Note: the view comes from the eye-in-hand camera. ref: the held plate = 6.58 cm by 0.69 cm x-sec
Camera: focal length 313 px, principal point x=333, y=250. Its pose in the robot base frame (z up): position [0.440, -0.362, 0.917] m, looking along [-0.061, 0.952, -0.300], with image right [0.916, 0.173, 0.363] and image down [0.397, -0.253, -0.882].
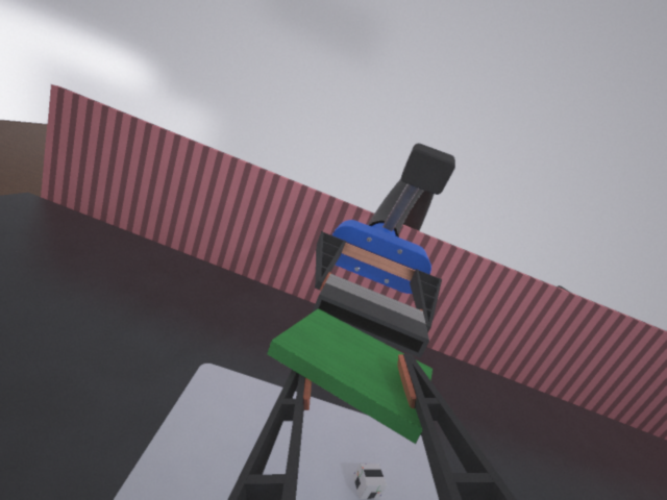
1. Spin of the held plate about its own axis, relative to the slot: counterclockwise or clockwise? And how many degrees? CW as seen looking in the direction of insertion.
counterclockwise, 1°
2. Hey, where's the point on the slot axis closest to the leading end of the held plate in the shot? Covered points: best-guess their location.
x=366, y=351
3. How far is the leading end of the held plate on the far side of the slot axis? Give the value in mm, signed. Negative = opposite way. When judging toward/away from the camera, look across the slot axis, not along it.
-5.6
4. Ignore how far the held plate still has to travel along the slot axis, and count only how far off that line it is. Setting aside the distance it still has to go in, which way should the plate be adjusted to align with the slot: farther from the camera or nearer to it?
Farther
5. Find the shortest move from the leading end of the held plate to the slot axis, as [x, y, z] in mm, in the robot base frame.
[0.6, 0.0, -5.6]
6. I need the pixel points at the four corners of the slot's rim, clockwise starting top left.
x=321, y=299, x=423, y=342, x=418, y=352, x=317, y=310
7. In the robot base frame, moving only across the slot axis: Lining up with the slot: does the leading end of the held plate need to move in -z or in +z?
-z
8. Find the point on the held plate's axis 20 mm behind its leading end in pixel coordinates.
x=358, y=358
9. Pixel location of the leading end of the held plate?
x=369, y=342
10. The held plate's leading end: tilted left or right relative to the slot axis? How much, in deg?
right, 12°
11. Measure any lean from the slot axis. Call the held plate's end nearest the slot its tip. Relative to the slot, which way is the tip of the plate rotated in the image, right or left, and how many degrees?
Right, 12 degrees
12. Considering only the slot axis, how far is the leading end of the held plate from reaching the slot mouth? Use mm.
28.1 mm
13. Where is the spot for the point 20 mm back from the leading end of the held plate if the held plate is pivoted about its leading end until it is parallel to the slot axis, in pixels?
x=367, y=365
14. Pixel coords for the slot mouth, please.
x=369, y=326
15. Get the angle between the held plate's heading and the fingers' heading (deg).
26°
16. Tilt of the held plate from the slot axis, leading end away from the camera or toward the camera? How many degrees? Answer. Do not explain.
away, 7°
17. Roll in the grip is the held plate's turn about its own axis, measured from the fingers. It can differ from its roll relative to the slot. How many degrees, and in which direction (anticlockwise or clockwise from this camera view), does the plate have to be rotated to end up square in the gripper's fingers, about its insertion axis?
21°, anticlockwise
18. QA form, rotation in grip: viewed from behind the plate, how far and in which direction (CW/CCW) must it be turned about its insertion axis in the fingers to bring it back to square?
21° CCW
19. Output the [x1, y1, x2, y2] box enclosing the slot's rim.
[317, 299, 423, 352]
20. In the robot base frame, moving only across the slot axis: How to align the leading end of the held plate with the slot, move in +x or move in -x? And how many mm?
+x, 0.6 mm
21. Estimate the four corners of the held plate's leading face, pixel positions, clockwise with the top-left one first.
x=318, y=308, x=432, y=368, x=426, y=380, x=314, y=319
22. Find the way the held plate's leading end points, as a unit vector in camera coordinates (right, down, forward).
[0.36, -0.10, 0.93]
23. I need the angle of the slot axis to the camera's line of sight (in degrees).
28°
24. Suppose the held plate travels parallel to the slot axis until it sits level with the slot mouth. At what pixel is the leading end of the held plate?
x=372, y=318
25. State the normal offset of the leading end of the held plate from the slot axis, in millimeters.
5.7 mm
